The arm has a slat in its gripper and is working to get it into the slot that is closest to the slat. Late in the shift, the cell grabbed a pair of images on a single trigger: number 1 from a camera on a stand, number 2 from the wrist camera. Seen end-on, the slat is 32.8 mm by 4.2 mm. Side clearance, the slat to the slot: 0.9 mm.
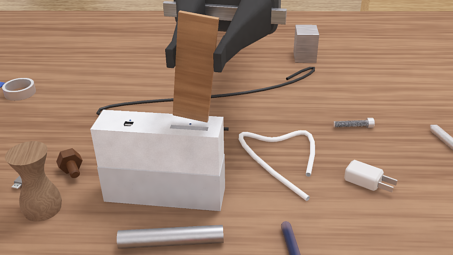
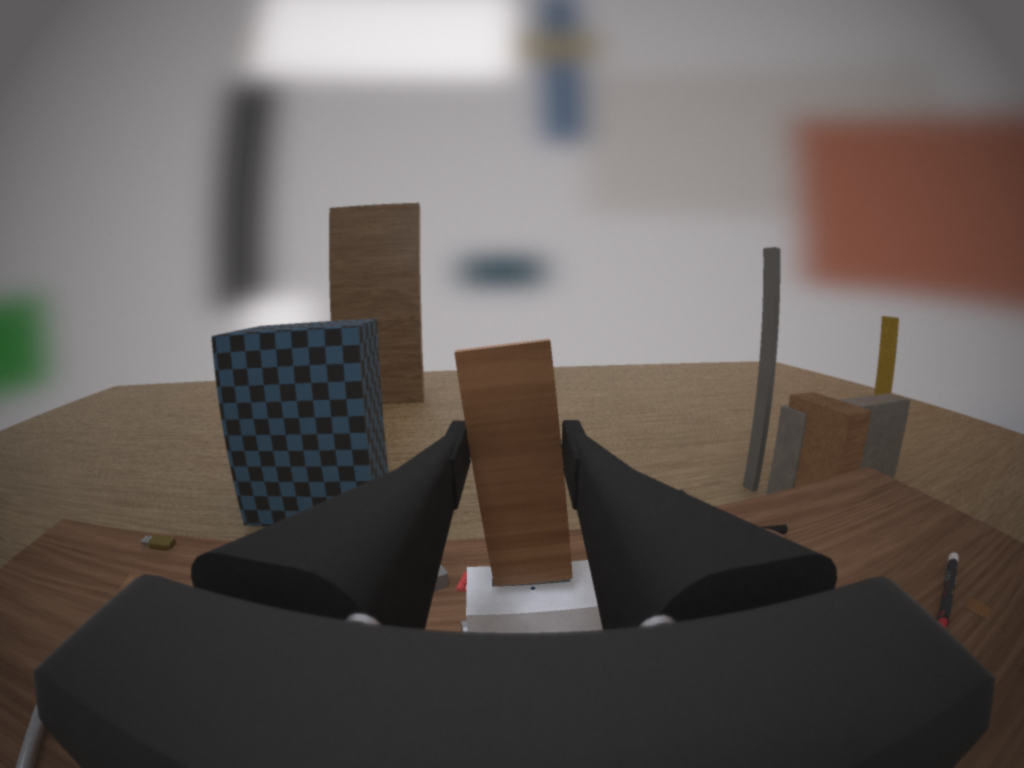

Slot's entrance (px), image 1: (189, 127)
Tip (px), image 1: (190, 117)
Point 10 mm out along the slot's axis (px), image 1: (188, 118)
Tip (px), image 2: (533, 580)
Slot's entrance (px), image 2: (531, 580)
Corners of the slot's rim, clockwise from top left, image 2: (491, 578), (568, 573), (571, 581), (492, 586)
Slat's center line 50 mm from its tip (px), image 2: (519, 475)
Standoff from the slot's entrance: 0.58 cm
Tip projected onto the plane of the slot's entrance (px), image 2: (533, 590)
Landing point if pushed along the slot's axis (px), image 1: (190, 123)

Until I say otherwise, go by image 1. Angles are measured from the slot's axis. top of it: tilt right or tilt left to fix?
left

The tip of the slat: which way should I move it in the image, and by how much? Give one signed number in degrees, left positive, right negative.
-7°

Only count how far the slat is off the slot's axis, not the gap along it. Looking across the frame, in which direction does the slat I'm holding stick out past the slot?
To the right.

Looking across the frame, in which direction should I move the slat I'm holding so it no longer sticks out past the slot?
To the left.

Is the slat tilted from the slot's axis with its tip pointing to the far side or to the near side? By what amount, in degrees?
Far side, 1°

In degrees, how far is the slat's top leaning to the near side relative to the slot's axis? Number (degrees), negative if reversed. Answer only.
1

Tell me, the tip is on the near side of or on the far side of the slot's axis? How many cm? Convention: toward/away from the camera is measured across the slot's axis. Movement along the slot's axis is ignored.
Far side, 0.71 cm

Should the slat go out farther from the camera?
No

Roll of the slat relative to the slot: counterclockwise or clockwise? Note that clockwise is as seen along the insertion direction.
Clockwise

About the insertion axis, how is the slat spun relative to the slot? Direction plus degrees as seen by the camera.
CW 5°

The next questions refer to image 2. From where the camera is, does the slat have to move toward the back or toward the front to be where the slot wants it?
back

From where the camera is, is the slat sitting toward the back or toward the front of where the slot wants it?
front
